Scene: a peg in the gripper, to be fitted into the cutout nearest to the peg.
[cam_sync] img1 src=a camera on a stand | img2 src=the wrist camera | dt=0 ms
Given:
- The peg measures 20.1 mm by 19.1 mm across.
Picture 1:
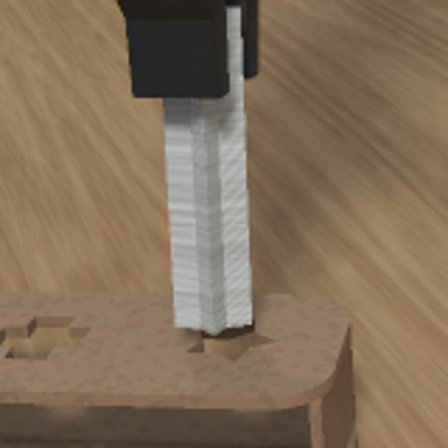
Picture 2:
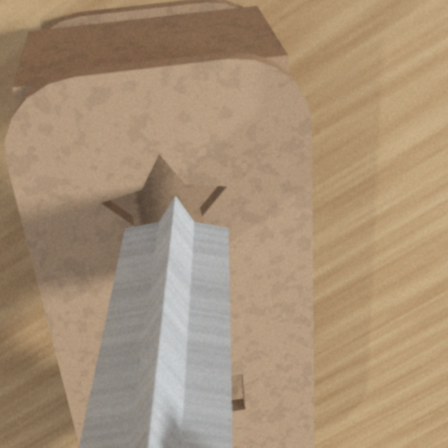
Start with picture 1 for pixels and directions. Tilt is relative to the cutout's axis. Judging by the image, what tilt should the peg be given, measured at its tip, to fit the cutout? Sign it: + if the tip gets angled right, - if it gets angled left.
3°

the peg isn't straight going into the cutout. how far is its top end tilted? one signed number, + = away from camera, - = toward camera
+7°

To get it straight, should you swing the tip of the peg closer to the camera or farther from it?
farther

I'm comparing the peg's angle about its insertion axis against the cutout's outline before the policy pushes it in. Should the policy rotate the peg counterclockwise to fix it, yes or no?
Yes.

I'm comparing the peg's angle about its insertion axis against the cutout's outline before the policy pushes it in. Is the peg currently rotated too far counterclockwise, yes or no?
No.

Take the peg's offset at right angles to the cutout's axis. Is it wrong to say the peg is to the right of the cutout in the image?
Yes
